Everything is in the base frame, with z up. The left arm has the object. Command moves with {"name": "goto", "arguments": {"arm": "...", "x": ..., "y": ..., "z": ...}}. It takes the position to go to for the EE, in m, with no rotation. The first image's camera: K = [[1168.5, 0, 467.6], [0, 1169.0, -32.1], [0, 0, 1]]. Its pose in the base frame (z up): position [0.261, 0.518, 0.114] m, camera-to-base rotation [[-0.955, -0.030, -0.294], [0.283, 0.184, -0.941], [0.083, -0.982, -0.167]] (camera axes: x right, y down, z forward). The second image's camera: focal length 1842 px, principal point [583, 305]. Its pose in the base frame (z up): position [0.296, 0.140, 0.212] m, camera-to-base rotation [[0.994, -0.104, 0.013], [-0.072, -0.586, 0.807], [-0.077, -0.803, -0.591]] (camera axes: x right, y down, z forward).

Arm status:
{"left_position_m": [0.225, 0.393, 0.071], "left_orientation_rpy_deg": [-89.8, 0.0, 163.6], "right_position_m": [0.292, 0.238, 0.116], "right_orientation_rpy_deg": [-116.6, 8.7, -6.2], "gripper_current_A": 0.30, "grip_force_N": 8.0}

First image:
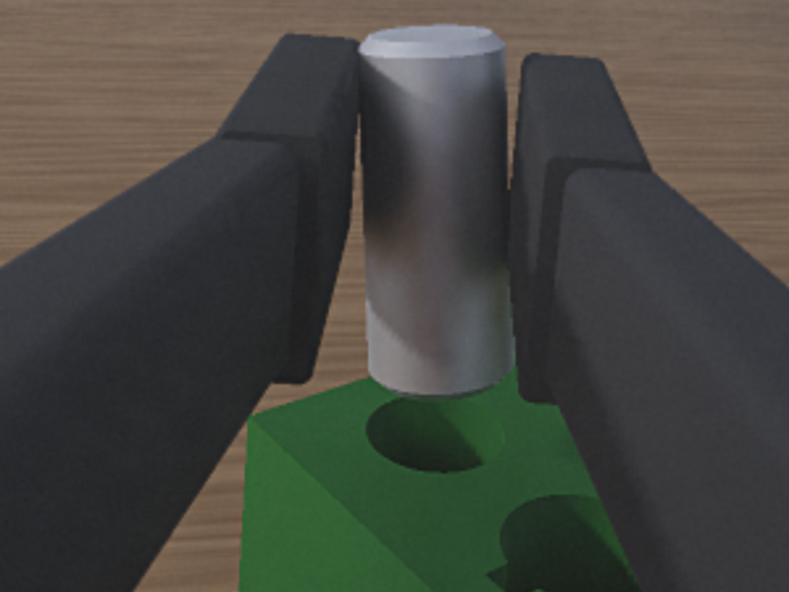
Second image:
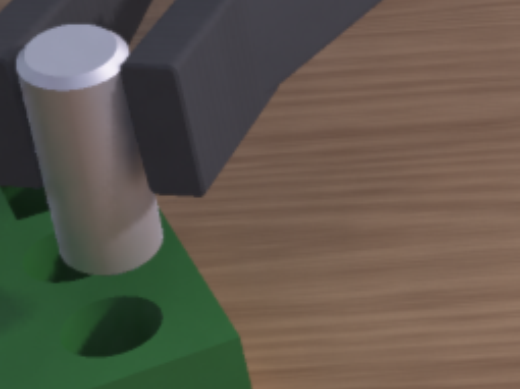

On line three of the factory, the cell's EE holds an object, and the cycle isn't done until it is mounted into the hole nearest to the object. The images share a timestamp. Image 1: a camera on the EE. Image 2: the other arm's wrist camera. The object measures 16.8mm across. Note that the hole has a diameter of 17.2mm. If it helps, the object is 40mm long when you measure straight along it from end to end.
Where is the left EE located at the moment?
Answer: [0.225, 0.393, 0.071]

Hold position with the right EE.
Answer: {"name": "goto", "arguments": {"arm": "right", "x": 0.292, "y": 0.238, "z": 0.116}}

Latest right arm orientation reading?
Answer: [-116.6, 8.7, -6.2]
